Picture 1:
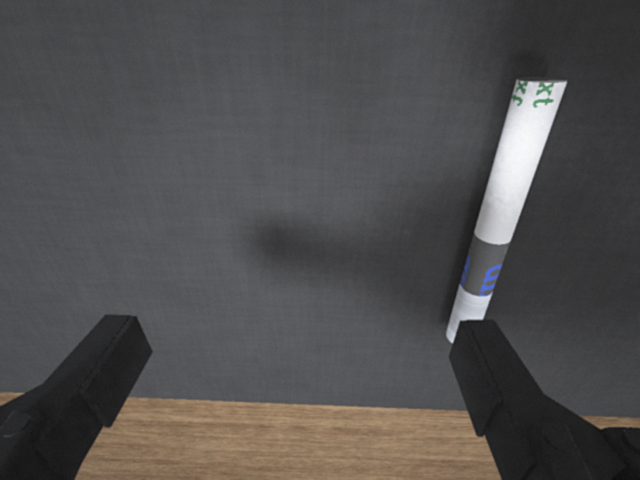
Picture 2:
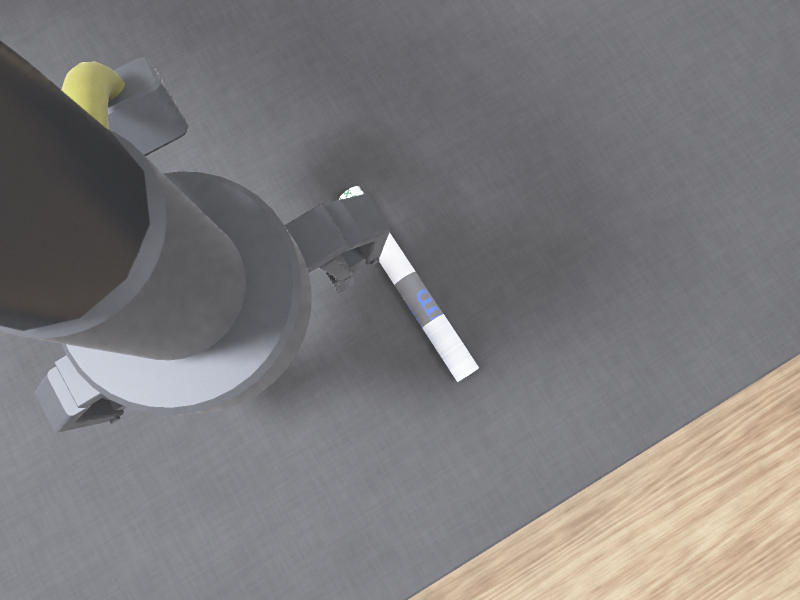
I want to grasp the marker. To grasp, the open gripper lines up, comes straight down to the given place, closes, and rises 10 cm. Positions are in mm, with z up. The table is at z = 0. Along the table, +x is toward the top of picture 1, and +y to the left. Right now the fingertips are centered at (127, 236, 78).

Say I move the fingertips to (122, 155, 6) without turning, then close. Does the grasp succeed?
Yes.

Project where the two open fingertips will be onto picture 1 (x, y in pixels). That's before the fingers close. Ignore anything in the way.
(381, 230) and (573, 231)

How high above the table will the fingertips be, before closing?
6 mm

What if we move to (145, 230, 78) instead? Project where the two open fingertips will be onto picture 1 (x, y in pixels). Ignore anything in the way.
(149, 288) and (493, 292)

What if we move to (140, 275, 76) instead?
(2, 297) and (321, 301)
